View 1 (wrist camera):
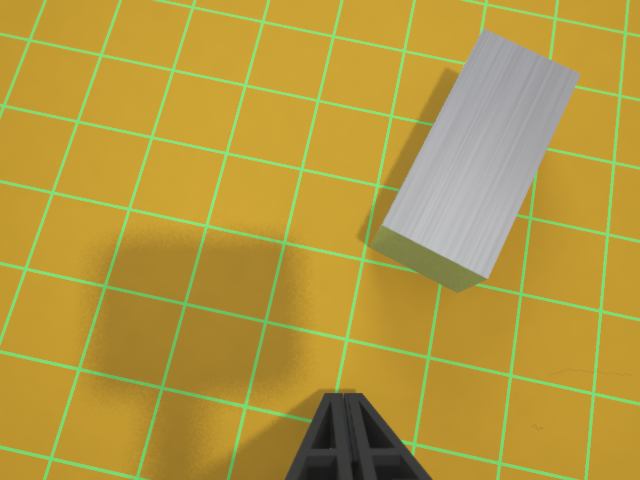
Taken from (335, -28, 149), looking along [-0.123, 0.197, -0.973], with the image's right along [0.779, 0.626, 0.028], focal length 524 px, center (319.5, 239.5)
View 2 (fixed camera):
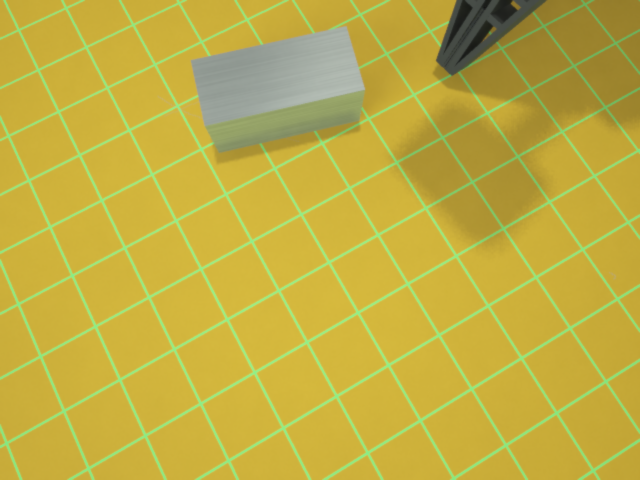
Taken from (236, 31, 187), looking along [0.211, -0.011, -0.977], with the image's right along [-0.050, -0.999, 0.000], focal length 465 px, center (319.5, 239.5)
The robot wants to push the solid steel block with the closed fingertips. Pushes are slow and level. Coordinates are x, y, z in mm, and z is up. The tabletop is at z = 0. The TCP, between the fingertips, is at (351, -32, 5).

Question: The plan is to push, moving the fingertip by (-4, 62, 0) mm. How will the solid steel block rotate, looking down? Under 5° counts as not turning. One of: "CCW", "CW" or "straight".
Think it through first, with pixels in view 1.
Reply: The push goes from (343, 415) to (464, 229).
In view 1, it goes mostly up.
The center of mass is at (470, 164). Projected to the push's height, it's at (462, 174).
The push's line passes right of the center of mass.
Pushing up, right of the center of mass, turns it counterclockwise.
Answer: CCW

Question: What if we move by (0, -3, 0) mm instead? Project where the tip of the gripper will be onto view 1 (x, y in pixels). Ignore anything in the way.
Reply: (337, 426)
